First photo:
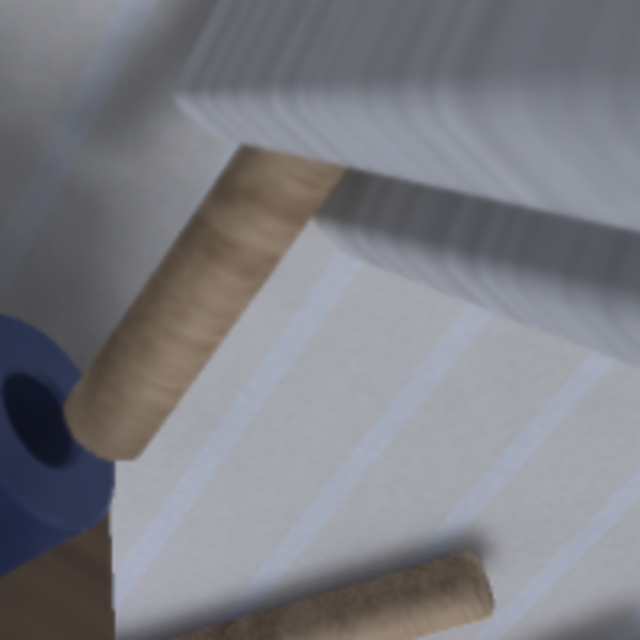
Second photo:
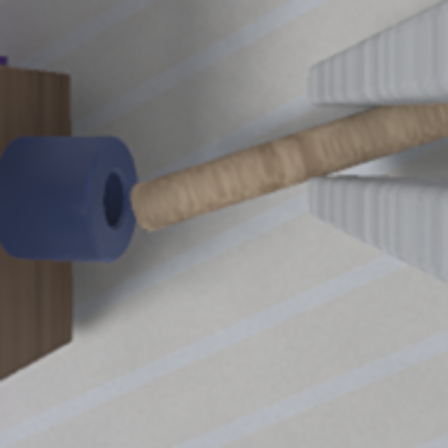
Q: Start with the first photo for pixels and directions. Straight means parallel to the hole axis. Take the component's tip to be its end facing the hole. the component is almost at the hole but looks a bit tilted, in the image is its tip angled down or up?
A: its tip is angled down.
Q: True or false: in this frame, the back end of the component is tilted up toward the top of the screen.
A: True
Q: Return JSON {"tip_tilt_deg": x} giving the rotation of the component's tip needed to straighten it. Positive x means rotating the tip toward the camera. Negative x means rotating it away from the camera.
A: {"tip_tilt_deg": 4.1}
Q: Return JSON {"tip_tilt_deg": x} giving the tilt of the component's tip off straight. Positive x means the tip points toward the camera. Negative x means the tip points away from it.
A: {"tip_tilt_deg": -4.1}
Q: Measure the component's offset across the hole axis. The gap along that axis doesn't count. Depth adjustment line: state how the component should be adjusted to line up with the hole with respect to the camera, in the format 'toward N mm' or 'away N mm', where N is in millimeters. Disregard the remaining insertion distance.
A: away 1 mm
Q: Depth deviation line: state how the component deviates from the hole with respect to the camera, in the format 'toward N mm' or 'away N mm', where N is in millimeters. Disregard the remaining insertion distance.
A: toward 1 mm
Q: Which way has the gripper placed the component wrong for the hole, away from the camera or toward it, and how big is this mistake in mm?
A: Toward the camera, 1 mm.
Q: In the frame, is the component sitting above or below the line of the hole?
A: Below
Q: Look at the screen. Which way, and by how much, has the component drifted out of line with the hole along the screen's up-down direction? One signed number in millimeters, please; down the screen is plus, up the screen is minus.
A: +3 mm
